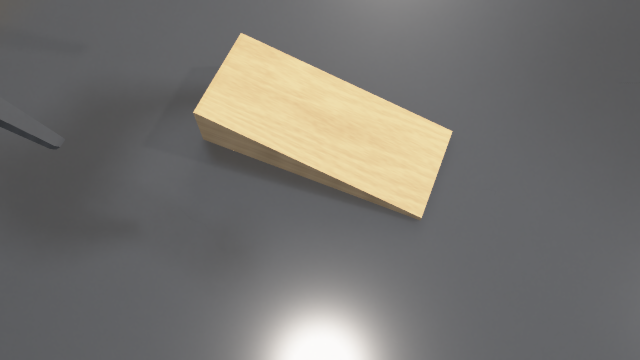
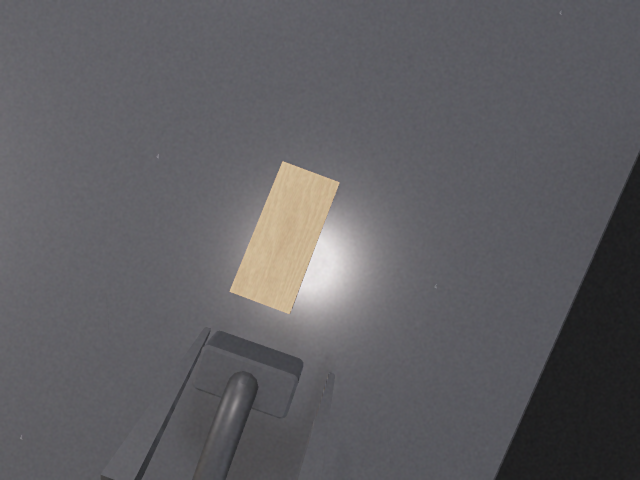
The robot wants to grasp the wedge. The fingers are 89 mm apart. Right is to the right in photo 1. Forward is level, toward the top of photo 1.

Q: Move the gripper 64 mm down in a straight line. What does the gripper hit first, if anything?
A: The table
